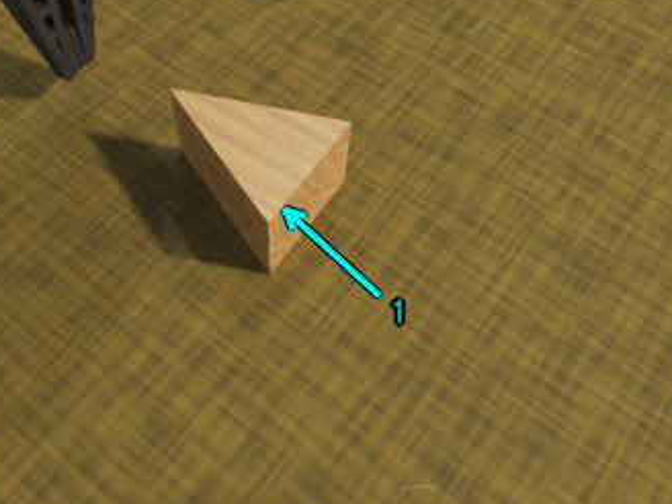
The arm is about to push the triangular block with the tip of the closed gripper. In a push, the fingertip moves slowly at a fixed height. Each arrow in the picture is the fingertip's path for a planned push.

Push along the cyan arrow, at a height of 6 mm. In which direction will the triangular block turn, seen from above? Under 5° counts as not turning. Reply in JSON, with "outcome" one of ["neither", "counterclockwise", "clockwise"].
{"outcome": "neither"}
